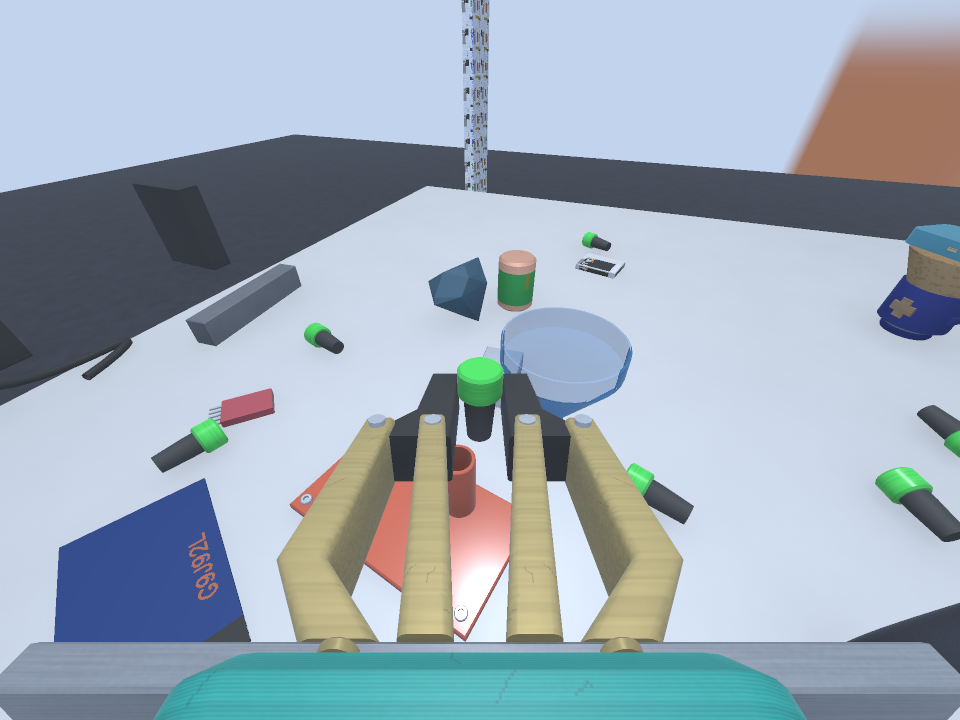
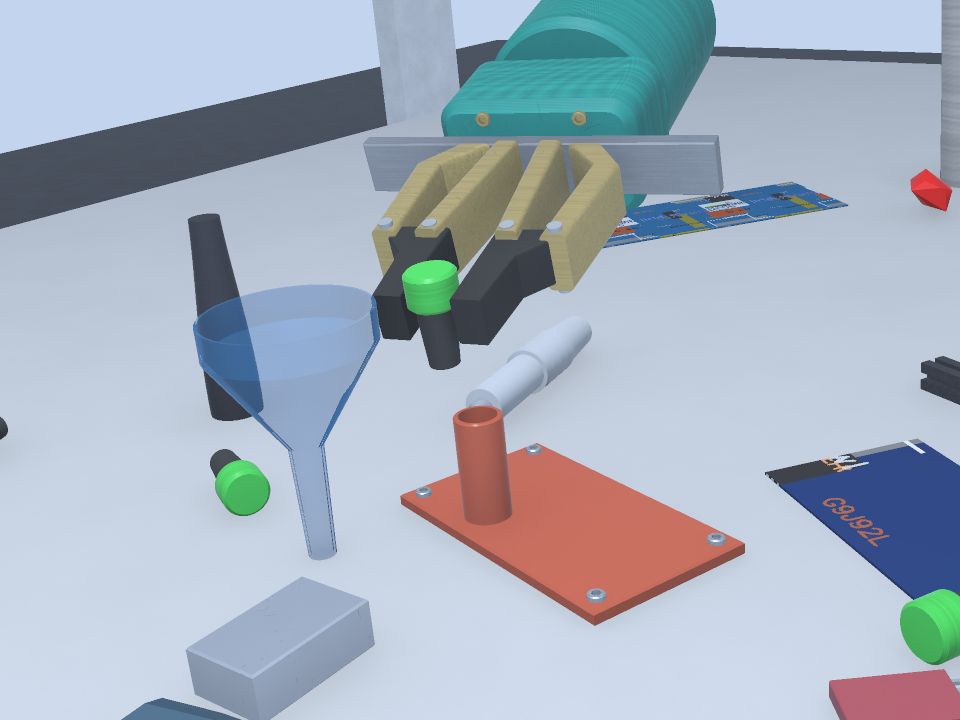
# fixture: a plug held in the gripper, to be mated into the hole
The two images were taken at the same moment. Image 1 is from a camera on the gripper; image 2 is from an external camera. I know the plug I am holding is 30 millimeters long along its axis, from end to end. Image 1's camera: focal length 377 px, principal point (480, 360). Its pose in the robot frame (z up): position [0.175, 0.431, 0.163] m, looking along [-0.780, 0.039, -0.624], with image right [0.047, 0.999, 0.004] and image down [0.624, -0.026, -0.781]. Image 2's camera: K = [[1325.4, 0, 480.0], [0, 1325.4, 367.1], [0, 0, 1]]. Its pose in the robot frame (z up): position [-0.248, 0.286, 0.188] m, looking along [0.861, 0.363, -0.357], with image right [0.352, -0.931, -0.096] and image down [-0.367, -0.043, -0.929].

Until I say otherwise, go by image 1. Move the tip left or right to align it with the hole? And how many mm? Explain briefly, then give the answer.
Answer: Tip at (479, 432), hole at (457, 458)
Gap along the axis ≈ 15.9 mm
Pushed straight in, it lands at (479, 458)
Its miss has a component of 21.7 px right
Scale that way ≈ 2.48 px/mm
Offset = 21.7 / 2.48 = 8.8 mm
So: Left, 8.8 mm

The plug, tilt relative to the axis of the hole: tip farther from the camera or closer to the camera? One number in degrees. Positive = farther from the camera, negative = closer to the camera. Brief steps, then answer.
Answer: If it were straight, the plug would be seen about 40° from end-on
It's seen about 46° from end-on
Its upper end leans 46 - 40 = 6° farther from the camera, so its tip points closer to the camera
So: -6
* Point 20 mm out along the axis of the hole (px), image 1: (455, 425)
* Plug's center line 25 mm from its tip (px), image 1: (480, 379)
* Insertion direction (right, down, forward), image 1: [0.00, 0.78, 0.62]
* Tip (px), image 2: (445, 362)
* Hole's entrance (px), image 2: (477, 414)
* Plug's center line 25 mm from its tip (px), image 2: (431, 284)
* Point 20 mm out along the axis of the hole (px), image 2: (470, 351)
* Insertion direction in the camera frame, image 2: [0.10, 0.93, 0.36]
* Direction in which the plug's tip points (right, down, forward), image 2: [0.15, 0.89, 0.44]
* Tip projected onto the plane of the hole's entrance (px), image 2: (450, 412)
